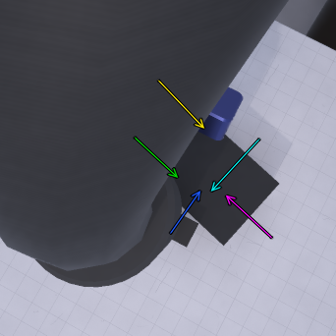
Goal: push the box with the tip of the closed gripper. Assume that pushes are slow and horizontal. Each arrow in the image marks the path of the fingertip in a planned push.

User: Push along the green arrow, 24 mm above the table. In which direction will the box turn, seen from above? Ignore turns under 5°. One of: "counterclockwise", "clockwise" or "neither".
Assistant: counterclockwise
